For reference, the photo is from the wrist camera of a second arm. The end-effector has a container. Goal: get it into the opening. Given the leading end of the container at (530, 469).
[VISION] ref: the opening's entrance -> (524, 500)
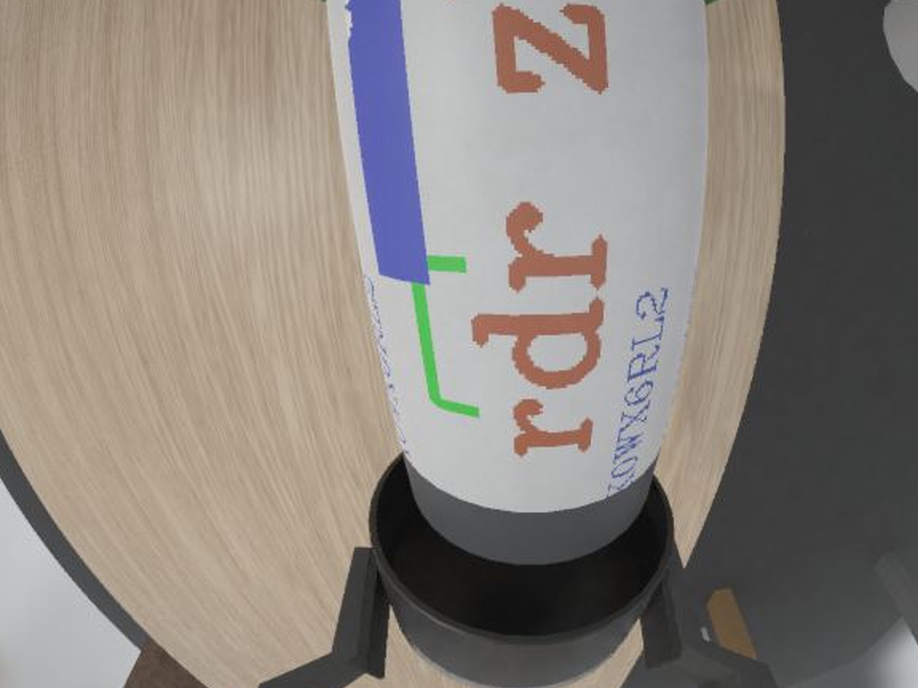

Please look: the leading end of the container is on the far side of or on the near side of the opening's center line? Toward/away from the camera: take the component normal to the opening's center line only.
far side
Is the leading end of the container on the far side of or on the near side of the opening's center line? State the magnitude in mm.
7.3 mm to the far side
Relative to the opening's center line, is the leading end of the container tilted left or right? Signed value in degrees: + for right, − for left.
4
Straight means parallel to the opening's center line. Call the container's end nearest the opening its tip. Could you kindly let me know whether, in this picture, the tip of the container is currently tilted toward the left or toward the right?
The tip is tilted toward the right.
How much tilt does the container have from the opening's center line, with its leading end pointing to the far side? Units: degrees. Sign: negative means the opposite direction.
3
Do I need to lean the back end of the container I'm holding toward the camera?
No.
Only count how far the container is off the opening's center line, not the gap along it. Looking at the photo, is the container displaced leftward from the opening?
No
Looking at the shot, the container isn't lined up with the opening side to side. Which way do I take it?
Left
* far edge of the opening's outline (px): (532, 416)
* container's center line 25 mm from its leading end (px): (531, 364)
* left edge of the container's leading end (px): (426, 462)
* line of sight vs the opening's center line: 43°
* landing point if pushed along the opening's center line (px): (529, 476)
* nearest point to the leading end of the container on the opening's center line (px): (524, 494)
